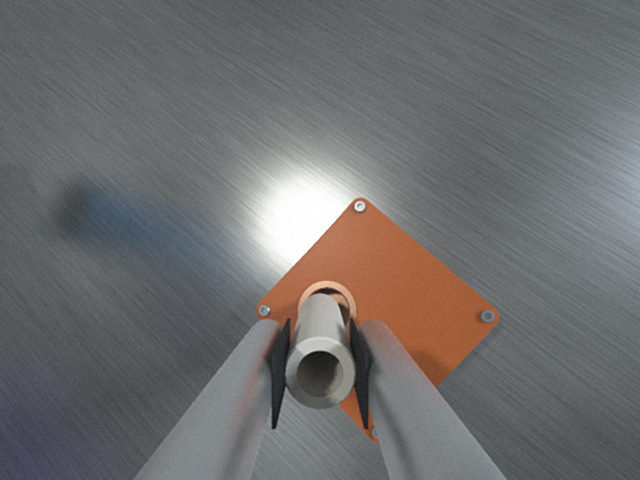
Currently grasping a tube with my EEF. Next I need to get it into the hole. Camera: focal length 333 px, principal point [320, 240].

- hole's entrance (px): [326, 310]
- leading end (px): [320, 313]
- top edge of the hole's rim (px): [326, 288]
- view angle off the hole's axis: 11°
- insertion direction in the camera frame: [0.20, 0.15, 0.97]
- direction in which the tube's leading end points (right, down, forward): [0.00, 0.00, 1.00]
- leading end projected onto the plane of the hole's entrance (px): [322, 313]
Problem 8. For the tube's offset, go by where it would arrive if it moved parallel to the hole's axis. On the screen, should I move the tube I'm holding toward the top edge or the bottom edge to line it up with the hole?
top
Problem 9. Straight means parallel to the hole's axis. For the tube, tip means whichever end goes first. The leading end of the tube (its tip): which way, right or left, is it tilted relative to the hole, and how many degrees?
Left, 11°
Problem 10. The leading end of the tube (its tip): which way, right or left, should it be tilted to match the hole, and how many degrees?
Right, 11°
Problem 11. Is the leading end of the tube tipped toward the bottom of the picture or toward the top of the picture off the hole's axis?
up
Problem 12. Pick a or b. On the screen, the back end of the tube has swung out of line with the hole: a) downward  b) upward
a
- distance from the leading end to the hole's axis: 2.7 mm
